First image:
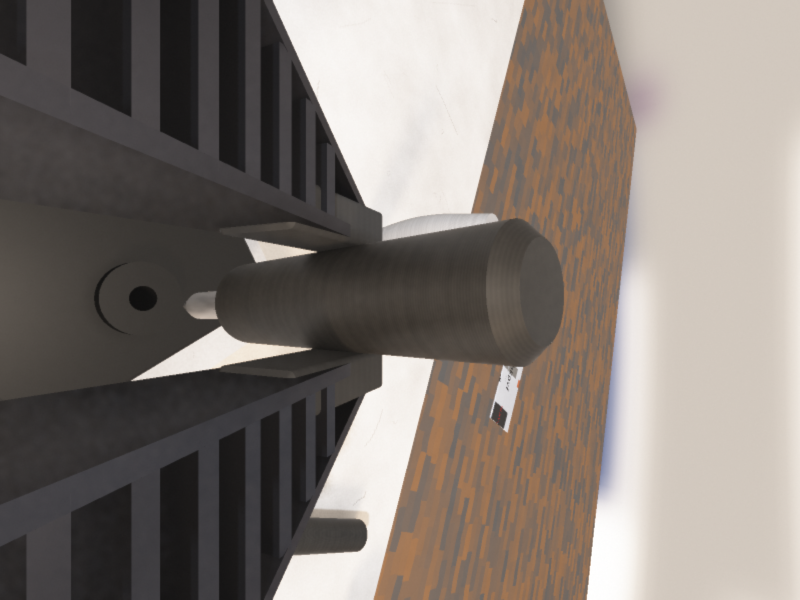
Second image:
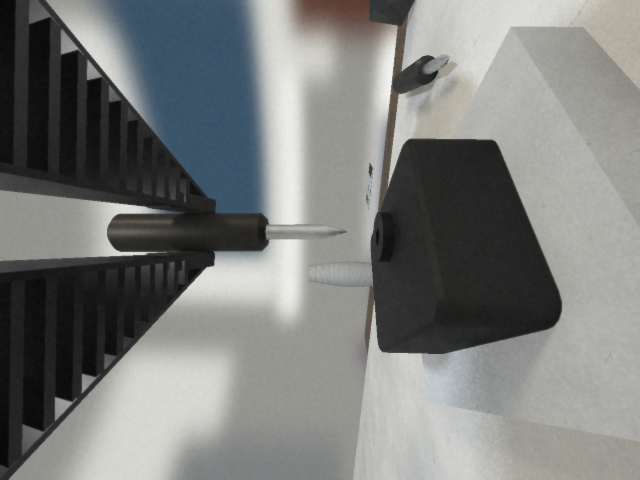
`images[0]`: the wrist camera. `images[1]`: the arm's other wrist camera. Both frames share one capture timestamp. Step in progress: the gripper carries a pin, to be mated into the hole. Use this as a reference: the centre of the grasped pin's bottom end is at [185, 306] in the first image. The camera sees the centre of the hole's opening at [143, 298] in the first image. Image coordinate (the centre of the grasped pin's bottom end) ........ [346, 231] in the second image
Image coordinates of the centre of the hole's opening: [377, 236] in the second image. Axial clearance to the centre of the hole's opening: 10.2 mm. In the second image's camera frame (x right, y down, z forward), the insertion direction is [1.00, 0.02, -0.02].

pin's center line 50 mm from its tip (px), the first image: [320, 300]
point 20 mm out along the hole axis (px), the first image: [178, 298]
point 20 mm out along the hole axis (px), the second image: [319, 235]
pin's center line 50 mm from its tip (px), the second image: [209, 232]
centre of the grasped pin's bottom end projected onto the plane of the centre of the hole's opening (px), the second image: [374, 232]
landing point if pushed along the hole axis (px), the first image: [167, 305]
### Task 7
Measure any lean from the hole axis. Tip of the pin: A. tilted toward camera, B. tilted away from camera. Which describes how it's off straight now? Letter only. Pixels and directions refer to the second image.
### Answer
B
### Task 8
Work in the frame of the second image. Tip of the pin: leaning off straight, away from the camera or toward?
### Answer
Away
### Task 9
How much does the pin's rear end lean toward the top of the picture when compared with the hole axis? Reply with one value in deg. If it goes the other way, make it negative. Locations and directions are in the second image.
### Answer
-1
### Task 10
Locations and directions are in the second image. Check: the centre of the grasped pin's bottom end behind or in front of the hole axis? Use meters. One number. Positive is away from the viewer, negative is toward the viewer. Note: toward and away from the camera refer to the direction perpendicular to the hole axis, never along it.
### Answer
0.0052
